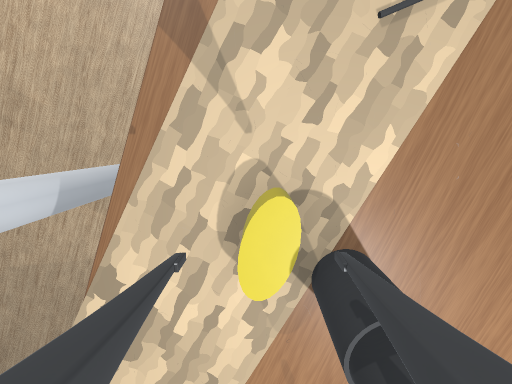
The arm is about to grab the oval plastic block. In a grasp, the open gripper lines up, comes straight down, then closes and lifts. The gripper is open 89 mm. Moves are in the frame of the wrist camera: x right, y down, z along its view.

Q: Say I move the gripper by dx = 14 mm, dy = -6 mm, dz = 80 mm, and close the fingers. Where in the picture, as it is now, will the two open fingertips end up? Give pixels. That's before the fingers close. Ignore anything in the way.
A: (225, 226) and (320, 225)

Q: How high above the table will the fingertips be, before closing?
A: 27 mm

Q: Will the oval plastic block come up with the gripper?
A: Yes
